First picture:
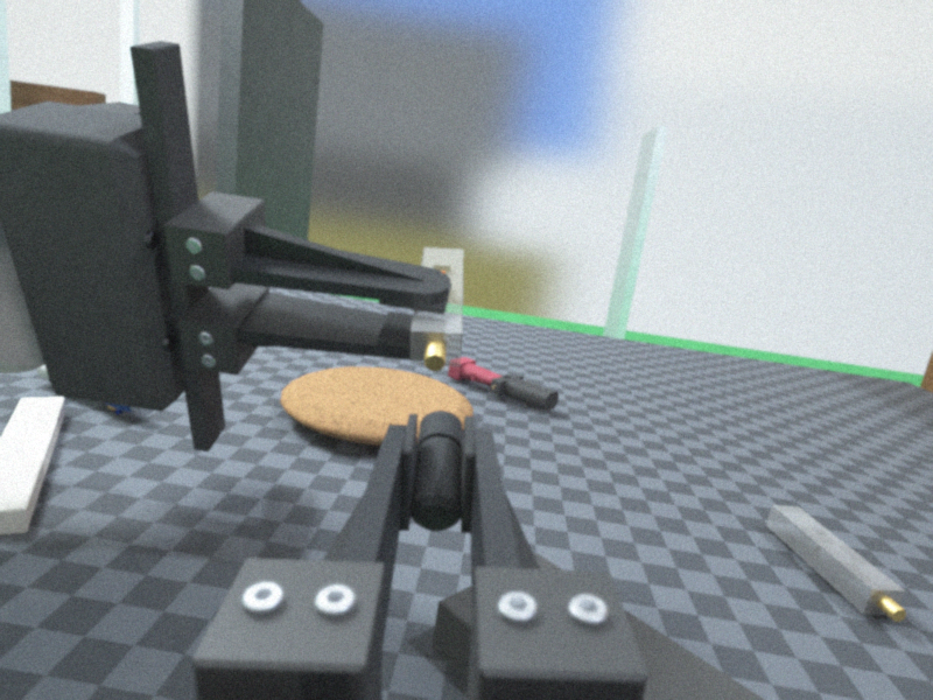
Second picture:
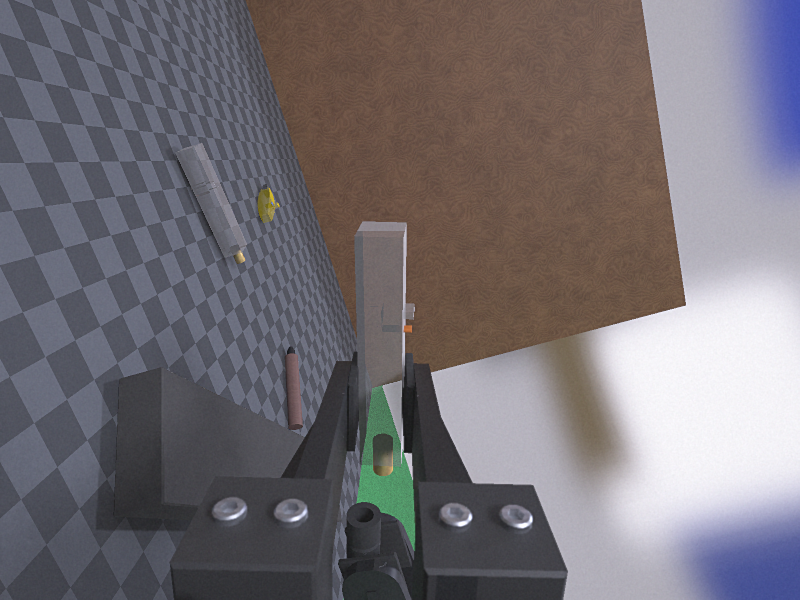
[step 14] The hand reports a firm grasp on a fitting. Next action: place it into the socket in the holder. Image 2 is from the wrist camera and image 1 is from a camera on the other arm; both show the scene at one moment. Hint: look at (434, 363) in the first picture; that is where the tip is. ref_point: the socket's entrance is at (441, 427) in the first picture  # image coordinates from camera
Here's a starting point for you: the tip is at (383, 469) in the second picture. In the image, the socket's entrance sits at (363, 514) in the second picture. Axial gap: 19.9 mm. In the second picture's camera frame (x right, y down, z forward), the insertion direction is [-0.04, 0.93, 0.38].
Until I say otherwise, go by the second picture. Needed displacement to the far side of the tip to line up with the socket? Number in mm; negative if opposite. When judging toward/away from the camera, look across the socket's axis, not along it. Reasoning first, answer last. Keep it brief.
The second picture: tip at (383, 469), socket at (363, 514)
The first picture: tip at (434, 363), socket at (441, 427)
Let g be the gap along the axis, d the offset away from the second picture's camera, and s the offset to the right in the second picture
s ≈ 5.3 mm
In the second picture it looks 11.8 mm out along the axis: 0.71 g + 0.71 d - 0.02 s = 11.8
In the first picture it looks -2.7 mm across the axis (right is positive): 1.0 d + 0.08 s = -2.7
Solving: g = 19.9 mm, d = -3.1 mm
=> 3.1
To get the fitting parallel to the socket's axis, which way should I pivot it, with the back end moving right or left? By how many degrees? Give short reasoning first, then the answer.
Tip at (383, 469)
50 mm back along its center line: (382, 307)
If it were straight, that would be at (388, 307)
The difference has a component of 6.2 px left
At about 4.04 px/mm, that's 6.2 / 4.04 = 1.5 mm
Its back end leans asin(1.5 / 50) = 2° that way, so its tip points right
=> 2° right
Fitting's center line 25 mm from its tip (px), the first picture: (438, 319)
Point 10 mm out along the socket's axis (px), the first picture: (442, 402)
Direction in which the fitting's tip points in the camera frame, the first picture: [0.00, 0.51, -0.86]
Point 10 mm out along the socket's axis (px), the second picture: (364, 488)
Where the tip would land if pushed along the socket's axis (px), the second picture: (381, 523)
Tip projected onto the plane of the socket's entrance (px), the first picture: (430, 409)
